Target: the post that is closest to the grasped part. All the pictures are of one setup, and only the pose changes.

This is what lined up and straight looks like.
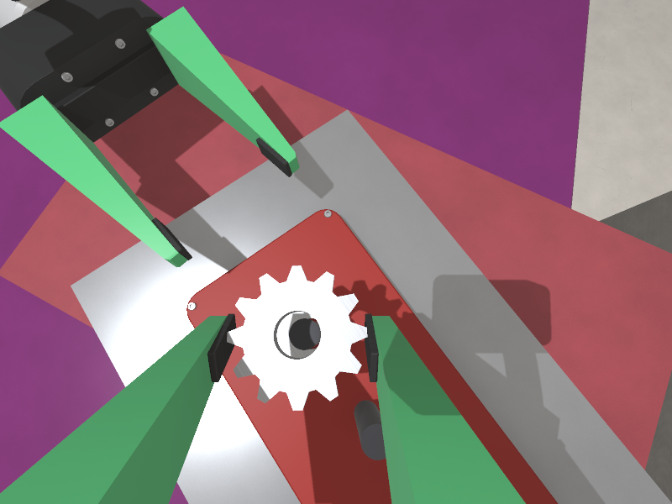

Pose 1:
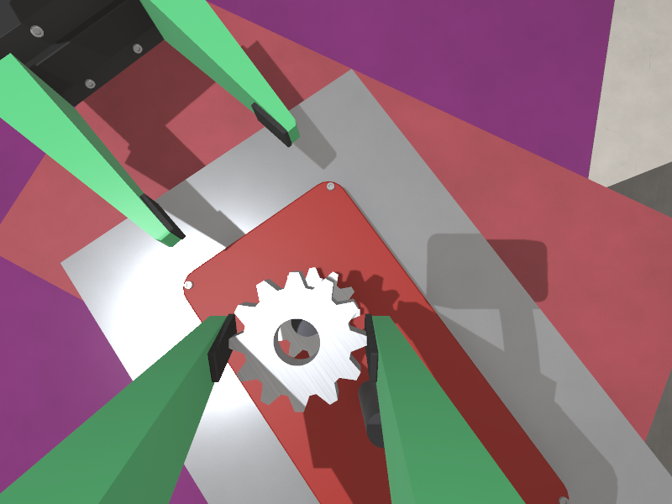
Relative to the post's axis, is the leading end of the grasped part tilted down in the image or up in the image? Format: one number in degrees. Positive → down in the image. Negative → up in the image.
-8

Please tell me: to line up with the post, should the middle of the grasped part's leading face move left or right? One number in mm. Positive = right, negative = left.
2

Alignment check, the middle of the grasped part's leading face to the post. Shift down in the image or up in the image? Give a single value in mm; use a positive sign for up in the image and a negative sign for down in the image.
5
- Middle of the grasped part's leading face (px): [300, 336]
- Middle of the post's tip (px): [307, 319]

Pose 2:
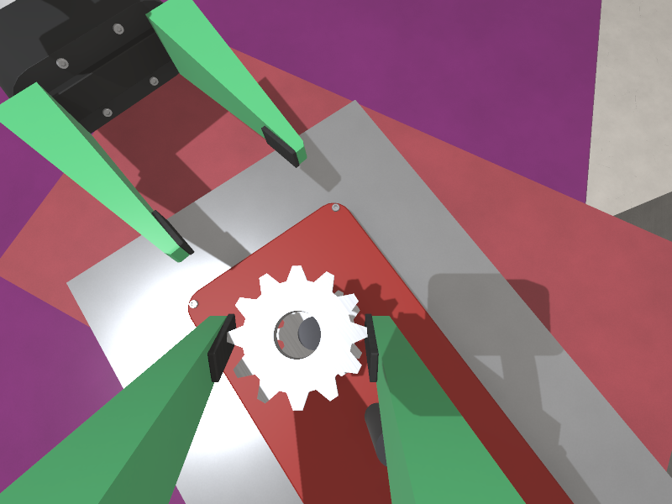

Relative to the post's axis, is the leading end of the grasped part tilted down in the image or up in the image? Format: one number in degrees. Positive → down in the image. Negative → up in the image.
0

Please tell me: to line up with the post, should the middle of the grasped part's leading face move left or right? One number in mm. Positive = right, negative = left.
5

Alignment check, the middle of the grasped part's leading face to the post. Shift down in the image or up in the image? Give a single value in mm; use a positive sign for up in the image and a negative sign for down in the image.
0
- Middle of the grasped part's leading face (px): [299, 334]
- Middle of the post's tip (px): [314, 333]

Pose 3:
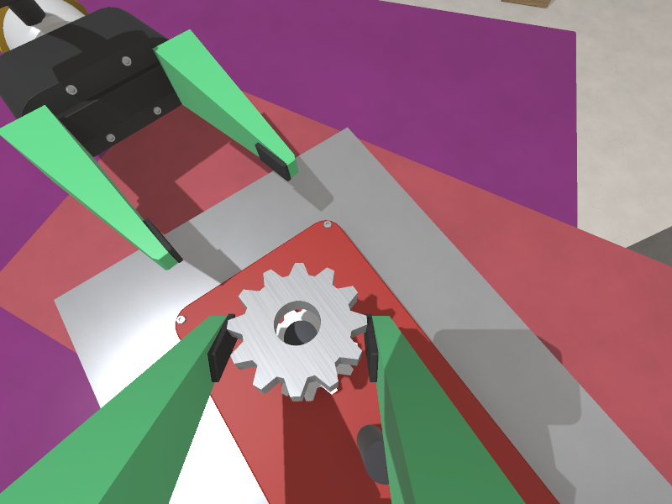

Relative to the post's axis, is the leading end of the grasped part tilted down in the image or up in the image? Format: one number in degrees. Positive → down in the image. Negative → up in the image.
13

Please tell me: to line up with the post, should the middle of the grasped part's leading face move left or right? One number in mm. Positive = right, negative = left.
0

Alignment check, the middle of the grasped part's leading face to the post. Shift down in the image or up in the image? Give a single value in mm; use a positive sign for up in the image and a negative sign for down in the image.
-2
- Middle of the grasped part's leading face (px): [299, 330]
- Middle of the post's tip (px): [300, 337]
